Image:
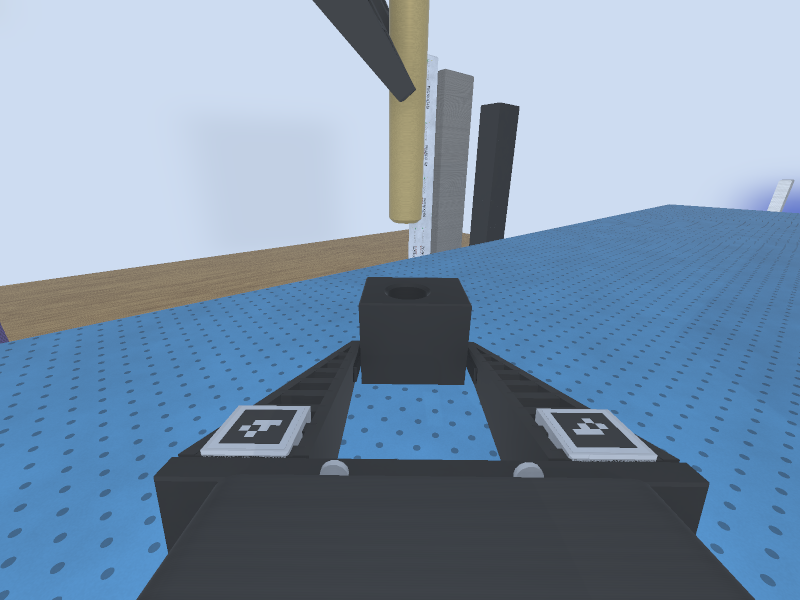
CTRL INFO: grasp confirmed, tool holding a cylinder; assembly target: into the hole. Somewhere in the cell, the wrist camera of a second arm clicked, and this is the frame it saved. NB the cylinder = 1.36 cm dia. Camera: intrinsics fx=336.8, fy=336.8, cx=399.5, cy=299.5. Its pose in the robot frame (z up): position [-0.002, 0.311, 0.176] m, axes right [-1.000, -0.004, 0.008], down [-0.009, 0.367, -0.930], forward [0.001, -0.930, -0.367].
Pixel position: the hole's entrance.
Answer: (407, 290)
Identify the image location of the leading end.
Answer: (405, 221)
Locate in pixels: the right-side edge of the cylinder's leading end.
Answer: (417, 221)
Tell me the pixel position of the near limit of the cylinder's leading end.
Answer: (405, 223)
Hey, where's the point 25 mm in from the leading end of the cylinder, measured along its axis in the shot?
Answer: (406, 157)
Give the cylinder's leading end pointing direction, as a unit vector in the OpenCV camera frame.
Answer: [-0.01, 0.92, 0.39]
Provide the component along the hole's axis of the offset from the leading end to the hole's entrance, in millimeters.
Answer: 27
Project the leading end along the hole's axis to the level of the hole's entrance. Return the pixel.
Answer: (404, 281)
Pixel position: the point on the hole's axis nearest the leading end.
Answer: (408, 226)
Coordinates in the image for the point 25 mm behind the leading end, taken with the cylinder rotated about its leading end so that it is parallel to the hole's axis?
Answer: (406, 157)
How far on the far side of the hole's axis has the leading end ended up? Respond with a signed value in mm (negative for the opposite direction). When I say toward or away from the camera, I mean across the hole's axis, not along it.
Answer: 12
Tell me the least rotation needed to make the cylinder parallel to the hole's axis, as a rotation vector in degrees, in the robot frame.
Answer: [0, 0, 0]
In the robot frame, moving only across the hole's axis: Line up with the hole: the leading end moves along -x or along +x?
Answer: -x
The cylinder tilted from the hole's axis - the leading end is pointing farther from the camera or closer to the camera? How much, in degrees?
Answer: 0°
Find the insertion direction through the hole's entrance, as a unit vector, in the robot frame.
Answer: [0.00, -0.02, -1.00]
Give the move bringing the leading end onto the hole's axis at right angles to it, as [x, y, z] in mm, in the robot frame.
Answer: [-1.2, 11.8, -0.2]
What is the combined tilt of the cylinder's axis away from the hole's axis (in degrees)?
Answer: 0
